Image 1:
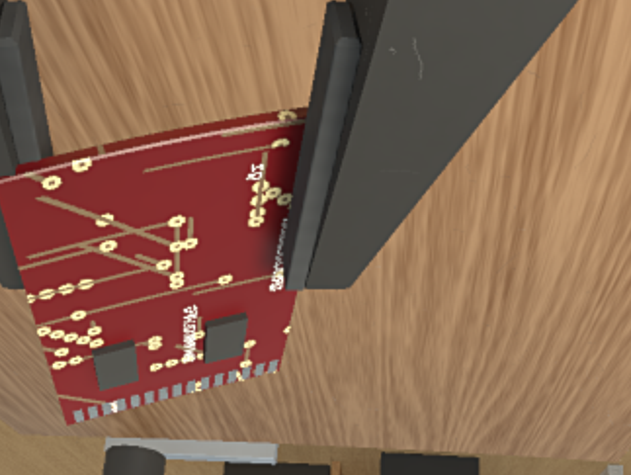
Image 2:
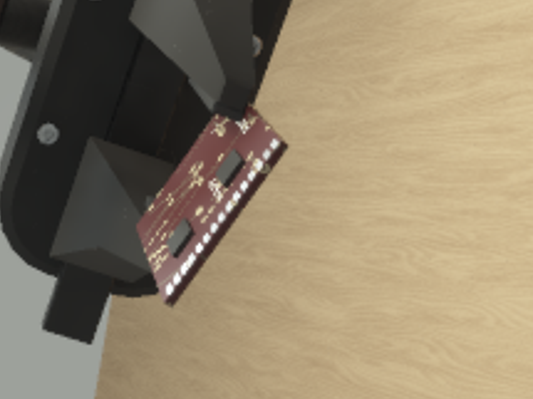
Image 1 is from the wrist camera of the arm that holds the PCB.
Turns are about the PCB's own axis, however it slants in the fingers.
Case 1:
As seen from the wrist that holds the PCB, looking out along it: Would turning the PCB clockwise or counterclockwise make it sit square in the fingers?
Clockwise
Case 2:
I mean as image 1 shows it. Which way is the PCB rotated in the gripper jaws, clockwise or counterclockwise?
Counterclockwise
